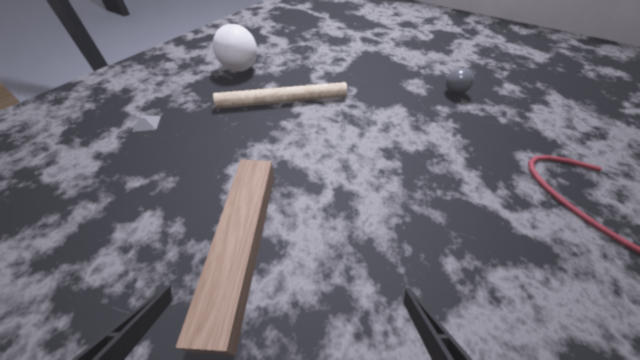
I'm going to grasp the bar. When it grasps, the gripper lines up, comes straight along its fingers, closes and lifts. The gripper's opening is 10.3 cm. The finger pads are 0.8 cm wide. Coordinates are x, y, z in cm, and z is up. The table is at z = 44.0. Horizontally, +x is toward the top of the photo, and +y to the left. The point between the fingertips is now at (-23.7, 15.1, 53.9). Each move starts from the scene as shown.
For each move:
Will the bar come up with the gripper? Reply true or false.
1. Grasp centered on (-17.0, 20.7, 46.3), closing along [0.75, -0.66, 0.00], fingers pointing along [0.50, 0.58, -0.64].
false
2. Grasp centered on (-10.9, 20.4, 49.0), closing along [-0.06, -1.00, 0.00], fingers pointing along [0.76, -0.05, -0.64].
false
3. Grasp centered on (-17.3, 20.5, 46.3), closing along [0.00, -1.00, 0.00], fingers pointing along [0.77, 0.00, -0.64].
true
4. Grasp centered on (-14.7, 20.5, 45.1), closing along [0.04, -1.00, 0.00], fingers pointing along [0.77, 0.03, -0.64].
true
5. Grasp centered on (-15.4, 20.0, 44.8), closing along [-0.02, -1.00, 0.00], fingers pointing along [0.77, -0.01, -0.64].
true
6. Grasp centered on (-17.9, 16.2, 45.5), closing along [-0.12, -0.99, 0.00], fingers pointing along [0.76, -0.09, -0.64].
false
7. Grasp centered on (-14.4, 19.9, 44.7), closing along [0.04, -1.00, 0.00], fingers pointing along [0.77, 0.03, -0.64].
true
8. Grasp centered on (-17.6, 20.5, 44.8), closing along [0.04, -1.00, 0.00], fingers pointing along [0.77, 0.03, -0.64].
true
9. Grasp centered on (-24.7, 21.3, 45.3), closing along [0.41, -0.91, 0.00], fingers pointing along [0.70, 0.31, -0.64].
false
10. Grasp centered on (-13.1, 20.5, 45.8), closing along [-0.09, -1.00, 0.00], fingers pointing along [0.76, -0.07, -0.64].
true
